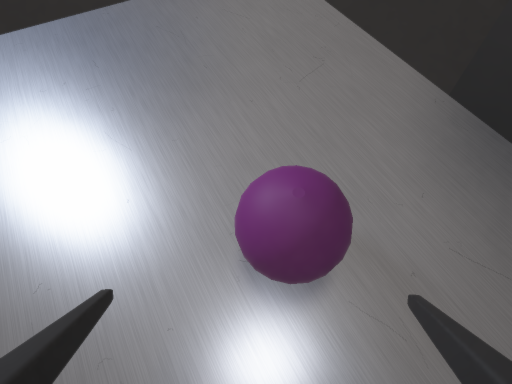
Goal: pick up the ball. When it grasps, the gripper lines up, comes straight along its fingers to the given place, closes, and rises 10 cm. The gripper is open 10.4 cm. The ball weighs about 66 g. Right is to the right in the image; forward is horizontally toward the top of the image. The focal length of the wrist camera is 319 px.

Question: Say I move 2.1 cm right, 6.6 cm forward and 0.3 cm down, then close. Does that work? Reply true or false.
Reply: false
